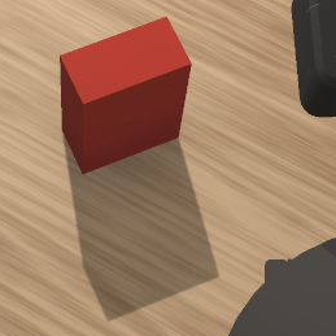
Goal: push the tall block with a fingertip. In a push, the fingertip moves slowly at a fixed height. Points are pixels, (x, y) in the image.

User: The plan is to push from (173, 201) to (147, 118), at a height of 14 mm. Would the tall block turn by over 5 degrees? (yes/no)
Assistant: yes
